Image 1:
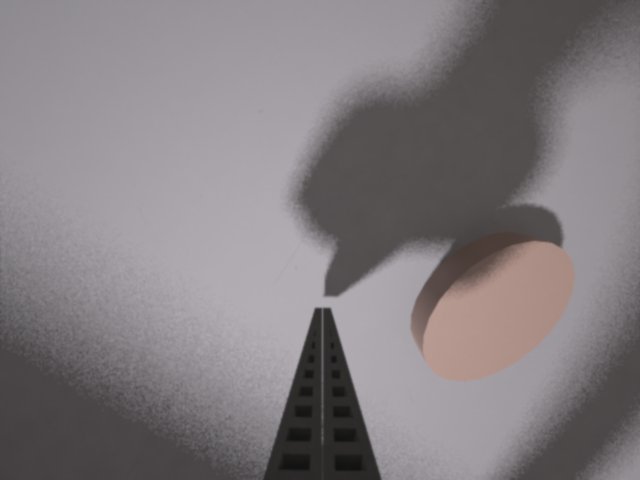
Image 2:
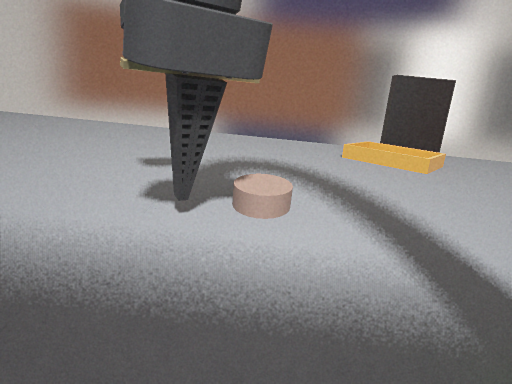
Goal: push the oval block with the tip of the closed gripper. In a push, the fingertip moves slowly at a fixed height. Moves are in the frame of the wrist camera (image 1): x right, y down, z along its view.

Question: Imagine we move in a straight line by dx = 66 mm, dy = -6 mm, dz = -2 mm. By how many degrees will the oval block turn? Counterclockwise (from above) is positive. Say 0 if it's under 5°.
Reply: 0
